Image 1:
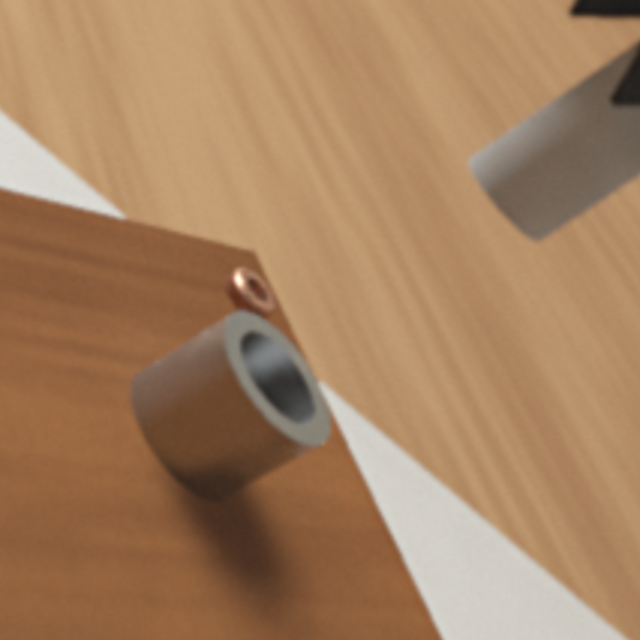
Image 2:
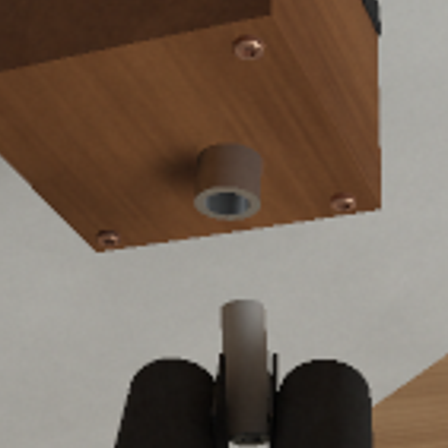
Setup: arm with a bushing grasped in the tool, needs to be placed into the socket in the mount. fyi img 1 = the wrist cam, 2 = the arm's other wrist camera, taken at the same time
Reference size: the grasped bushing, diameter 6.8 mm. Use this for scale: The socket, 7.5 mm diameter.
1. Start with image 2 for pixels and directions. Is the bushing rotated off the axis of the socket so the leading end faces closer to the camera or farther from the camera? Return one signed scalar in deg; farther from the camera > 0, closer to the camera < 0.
-2
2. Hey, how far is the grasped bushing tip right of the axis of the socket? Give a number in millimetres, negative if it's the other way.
3
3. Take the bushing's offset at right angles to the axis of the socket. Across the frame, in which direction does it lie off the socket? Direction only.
right
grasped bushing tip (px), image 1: (504, 199)
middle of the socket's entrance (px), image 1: (277, 377)
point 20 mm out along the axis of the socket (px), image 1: (535, 222)
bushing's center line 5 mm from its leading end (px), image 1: (574, 152)
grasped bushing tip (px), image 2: (242, 308)
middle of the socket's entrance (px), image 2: (227, 204)
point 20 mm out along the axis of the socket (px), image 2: (221, 314)
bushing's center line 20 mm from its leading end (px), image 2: (250, 429)
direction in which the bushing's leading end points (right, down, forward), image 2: [-0.09, -0.85, 0.53]
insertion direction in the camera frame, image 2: [0.00, -0.83, 0.56]
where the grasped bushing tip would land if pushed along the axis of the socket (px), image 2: (246, 204)
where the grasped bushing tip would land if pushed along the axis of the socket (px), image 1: (270, 343)
